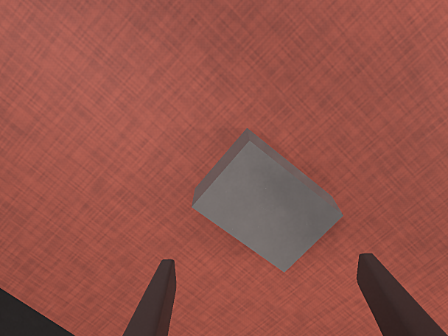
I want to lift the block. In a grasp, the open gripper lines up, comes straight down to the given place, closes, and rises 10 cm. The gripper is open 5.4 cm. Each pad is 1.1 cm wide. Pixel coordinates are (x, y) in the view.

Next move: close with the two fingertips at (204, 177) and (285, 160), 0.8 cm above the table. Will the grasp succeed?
No
